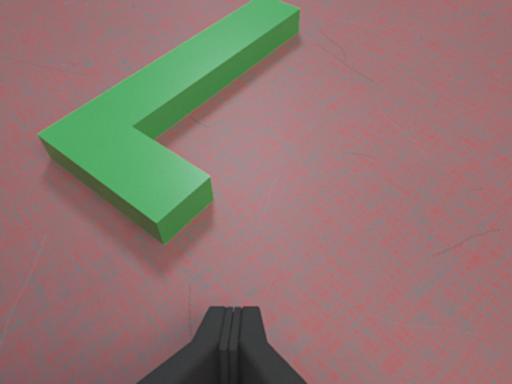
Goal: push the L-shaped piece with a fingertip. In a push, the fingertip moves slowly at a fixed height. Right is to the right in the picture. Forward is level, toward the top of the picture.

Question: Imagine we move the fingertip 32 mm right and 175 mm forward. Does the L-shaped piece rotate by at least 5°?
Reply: No

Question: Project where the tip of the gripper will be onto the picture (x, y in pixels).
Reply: (306, 4)
